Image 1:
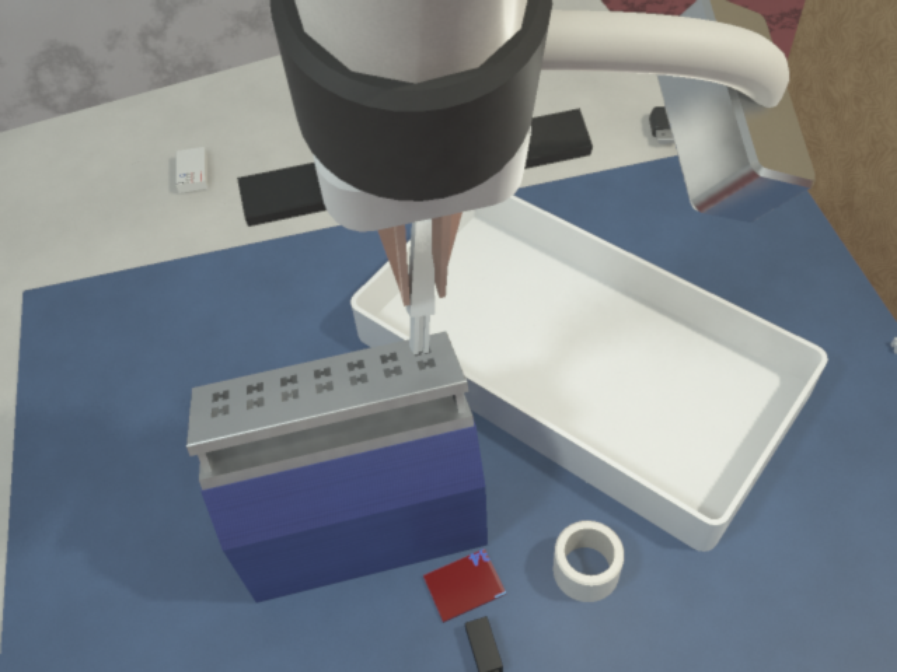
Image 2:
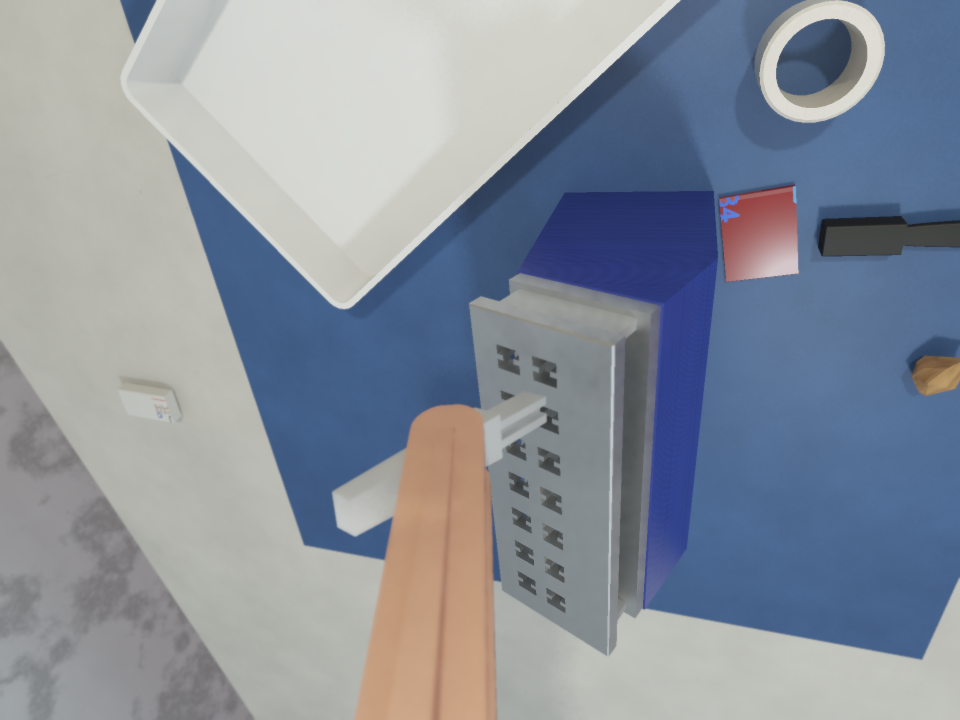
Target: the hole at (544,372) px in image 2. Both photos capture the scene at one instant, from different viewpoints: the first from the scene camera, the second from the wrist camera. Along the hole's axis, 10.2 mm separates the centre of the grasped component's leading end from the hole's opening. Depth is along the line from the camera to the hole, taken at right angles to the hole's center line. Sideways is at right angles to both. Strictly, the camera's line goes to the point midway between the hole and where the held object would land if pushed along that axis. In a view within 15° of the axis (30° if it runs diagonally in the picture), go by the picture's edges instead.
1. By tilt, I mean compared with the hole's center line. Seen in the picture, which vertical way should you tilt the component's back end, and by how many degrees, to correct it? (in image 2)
Down, 7°
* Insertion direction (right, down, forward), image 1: [0.14, 0.85, 0.51]
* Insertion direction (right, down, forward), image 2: [0.64, -0.44, 0.62]
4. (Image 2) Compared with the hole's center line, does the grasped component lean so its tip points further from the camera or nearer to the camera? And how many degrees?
Further, 8°
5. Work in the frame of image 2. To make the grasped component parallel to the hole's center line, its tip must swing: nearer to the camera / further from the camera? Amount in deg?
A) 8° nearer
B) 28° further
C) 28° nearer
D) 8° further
A
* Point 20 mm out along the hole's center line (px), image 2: [493, 412]
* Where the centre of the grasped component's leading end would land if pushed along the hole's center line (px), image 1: [422, 371]
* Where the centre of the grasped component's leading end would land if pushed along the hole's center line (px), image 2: [560, 385]
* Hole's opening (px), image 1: [426, 364]
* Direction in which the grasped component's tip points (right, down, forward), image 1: [-0.04, 0.88, 0.48]
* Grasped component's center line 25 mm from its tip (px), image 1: [420, 293]
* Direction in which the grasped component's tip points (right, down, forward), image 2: [0.65, -0.28, 0.71]
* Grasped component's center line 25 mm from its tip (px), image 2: [463, 446]
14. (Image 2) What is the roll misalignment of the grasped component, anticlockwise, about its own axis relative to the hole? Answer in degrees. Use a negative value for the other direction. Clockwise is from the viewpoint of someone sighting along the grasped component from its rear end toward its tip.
7
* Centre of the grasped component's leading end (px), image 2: [535, 406]
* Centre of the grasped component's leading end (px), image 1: [419, 349]
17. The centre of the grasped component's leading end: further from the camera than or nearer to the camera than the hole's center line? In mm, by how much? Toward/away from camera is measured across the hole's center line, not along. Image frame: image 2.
Nearer, 1.4 mm
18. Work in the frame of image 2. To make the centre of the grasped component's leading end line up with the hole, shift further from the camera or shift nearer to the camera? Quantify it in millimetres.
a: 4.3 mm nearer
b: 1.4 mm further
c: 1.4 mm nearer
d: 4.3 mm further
b
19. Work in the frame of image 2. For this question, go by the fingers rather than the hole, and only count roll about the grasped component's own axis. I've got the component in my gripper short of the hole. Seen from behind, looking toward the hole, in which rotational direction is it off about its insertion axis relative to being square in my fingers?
Counter-clockwise
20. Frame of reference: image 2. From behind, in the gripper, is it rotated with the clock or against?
against
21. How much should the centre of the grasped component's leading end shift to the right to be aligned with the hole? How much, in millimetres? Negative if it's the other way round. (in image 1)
1.9
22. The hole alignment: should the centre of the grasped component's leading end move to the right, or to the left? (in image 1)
Right
